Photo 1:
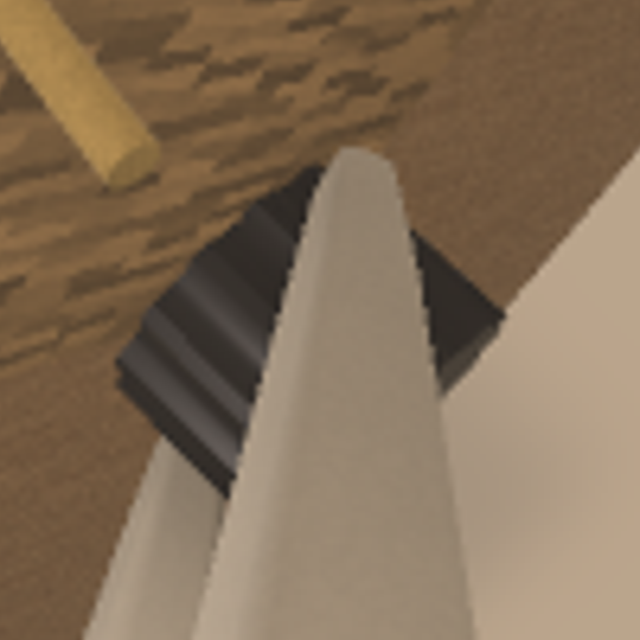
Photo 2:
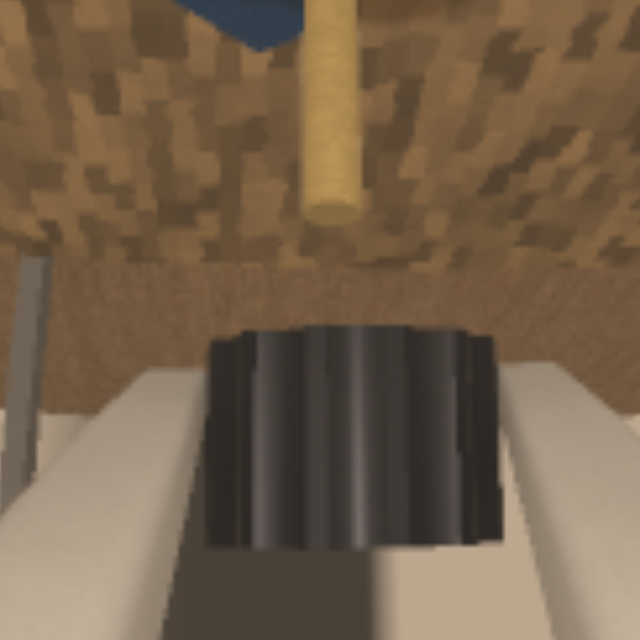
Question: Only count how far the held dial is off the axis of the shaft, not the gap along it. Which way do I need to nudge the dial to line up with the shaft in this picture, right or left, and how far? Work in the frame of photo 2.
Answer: Left, 1.7 mm
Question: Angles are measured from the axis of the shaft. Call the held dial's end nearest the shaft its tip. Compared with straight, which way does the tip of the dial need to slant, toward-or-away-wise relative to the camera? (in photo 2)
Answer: Away from the camera
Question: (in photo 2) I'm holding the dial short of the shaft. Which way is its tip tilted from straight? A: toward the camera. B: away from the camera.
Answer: A
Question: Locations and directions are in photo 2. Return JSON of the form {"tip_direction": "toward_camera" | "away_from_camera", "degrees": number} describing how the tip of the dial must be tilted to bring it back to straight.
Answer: {"tip_direction": "away_from_camera", "degrees": 8}
